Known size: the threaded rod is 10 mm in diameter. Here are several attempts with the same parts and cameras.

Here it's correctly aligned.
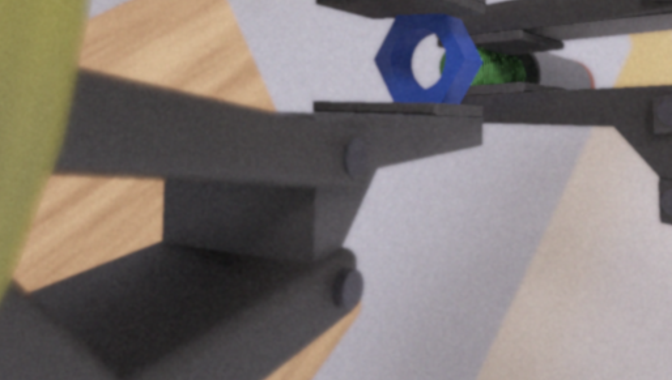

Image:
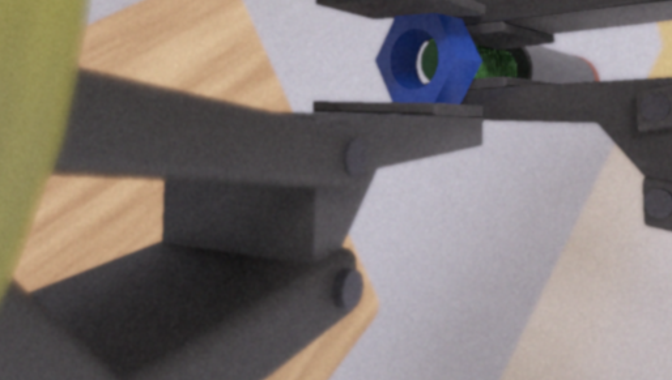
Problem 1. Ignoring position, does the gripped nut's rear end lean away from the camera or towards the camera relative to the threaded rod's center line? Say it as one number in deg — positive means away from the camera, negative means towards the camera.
7
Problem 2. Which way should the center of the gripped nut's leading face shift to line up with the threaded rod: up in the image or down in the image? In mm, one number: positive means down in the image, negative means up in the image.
-0.4
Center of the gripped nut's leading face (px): (441, 62)
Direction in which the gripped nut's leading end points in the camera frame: [0.58, 0.03, 0.81]

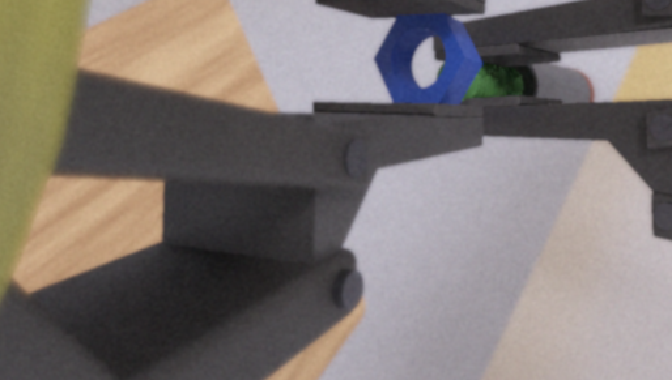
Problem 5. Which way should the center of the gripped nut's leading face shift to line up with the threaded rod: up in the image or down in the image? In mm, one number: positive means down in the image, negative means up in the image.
2.4
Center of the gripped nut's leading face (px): (438, 64)
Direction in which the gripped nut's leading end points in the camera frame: [0.44, 0.08, 0.90]

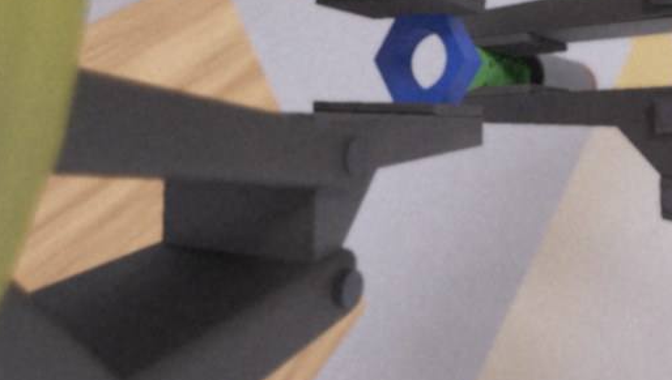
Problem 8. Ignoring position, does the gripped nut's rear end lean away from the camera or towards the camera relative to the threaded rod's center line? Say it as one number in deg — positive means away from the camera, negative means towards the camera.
0
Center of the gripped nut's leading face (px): (438, 63)
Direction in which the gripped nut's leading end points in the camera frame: [0.43, 0.03, 0.90]

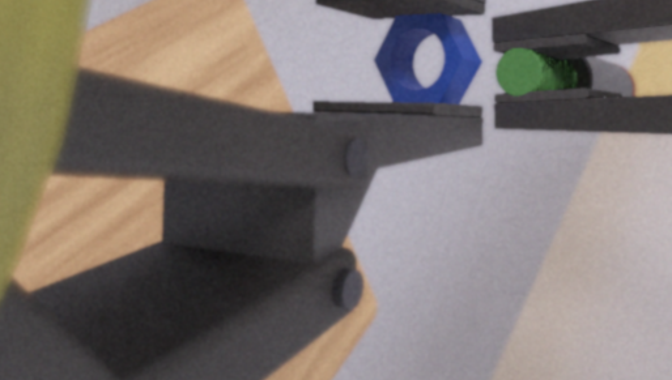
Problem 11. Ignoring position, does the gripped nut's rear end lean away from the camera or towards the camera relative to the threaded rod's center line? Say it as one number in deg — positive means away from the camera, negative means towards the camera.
3
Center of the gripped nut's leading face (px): (438, 62)
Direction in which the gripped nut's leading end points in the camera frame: [0.48, 0.02, 0.88]

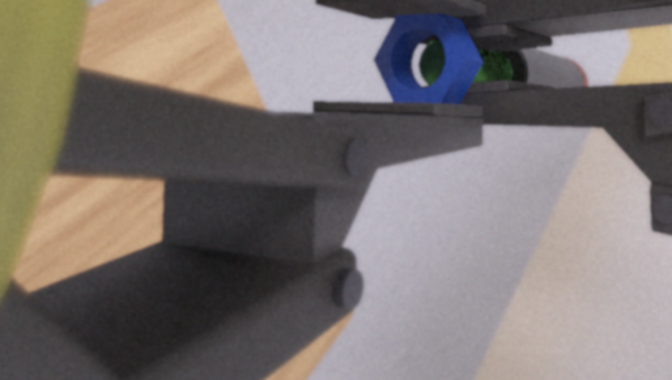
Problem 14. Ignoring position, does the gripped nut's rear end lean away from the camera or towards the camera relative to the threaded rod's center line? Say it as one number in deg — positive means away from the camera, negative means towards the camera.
0
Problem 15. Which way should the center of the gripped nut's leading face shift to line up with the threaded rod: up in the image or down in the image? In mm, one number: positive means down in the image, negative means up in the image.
0.1
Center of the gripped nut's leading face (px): (438, 63)
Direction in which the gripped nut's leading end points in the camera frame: [0.44, 0.03, 0.90]

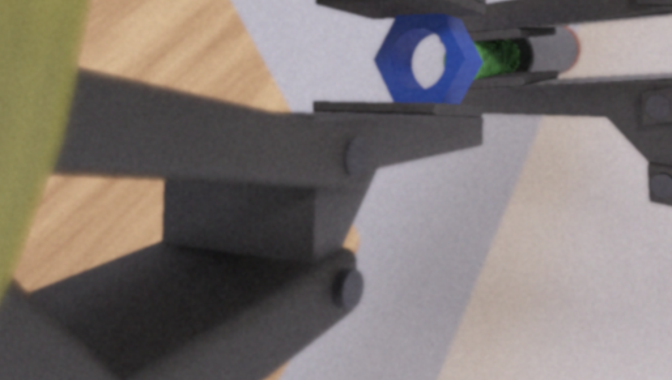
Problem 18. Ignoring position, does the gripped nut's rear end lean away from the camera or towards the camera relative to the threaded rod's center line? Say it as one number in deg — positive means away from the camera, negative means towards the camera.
1
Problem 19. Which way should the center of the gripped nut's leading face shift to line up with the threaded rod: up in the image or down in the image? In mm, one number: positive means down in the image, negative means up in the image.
0.5
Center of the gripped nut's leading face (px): (438, 62)
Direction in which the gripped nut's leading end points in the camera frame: [0.43, 0.02, 0.90]

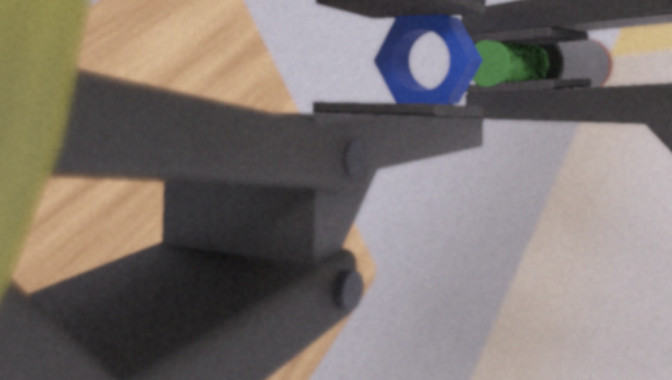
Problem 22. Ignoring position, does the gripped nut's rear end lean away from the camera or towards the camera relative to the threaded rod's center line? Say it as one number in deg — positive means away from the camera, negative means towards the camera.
-6
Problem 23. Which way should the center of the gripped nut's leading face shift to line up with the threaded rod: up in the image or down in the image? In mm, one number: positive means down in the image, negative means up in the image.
0.4
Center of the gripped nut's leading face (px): (436, 60)
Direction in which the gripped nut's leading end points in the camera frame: [0.34, -0.05, 0.94]
